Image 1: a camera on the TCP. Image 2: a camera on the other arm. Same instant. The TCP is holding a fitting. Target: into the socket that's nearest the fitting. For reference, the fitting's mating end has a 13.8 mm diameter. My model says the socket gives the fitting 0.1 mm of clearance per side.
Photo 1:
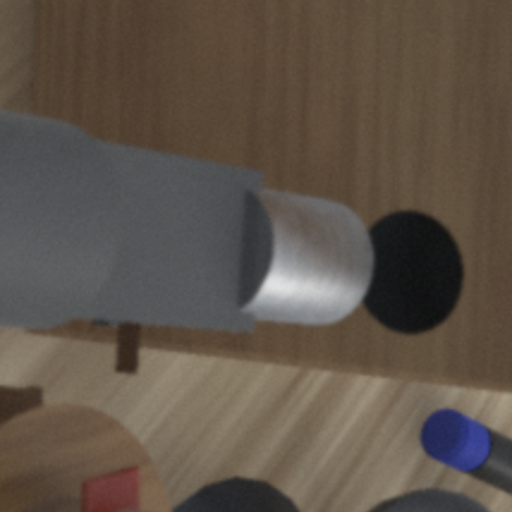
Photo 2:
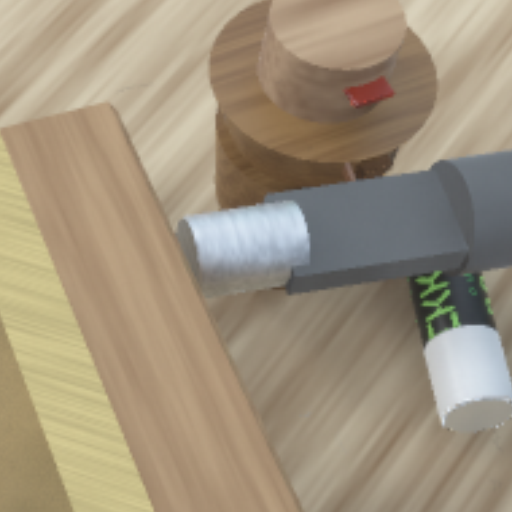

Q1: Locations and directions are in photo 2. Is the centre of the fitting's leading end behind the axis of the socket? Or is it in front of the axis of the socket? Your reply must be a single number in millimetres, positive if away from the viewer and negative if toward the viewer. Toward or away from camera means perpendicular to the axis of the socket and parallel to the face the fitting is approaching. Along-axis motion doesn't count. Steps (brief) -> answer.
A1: Photo 2: tip at (187, 258), socket at (131, 250)
Photo 1: tip at (322, 262), socket at (408, 272)
Let g be the gap along the axis, d the offset away from photo 2's camera, and s the offset downward in photo 2
s ≈ 3.6 mm
In photo 2 it looks 8.5 mm out along the axis: 0.96 g - 0.26 d = 8.5
In photo 1 it looks 9.1 mm out along the axis: 0.51 g + 0.77 d + 0.37 s = 9.1
Solving: g = 9.8 mm, d = 3.6 mm
Final answer: 3.6
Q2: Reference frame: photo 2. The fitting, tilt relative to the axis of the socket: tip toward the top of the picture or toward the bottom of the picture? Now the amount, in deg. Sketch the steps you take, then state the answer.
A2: Tip at (187, 258)
50 mm back along its center line: (473, 214)
If it were straight, that would be at (463, 184)
The difference has a component of 31.6 px toward the bottom of the picture
At about 5.96 px/mm, that's 31.6 / 5.96 = 5.3 mm
Its rear end leans asin(5.3 / 50) = 6° that way, so its tip points toward the top of the picture
Final answer: Up, 6 deg
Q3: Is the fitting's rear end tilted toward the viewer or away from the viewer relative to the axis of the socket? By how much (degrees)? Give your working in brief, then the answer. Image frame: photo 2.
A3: Tip at (187, 258)
50 mm back along its center line: (473, 214)
If it were straight, that would be at (463, 184)
The difference has a component of 4.4 px toward the viewer
At about 3.02 px/mm, that's 4.4 / 3.02 = 1.5 mm
Its rear end leans asin(1.5 / 50) = 2° that way, so its tip points away from the viewer
Final answer: Toward, 2 deg
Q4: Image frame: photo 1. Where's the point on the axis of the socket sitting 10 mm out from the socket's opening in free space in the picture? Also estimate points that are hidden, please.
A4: (360, 275)
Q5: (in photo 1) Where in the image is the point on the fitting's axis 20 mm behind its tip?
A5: (210, 247)
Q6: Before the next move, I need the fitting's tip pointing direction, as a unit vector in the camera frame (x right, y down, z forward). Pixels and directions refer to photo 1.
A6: [0.68, 0.11, 0.73]
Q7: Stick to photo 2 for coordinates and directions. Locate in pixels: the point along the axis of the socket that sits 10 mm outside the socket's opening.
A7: (189, 234)
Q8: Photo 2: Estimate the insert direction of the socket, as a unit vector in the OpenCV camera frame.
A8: [-0.96, 0.27, -0.12]
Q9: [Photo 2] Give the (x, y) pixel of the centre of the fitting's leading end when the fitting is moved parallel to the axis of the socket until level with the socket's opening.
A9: (131, 273)
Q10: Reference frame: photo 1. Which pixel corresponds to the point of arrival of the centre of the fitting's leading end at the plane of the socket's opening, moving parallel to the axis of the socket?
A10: (370, 260)
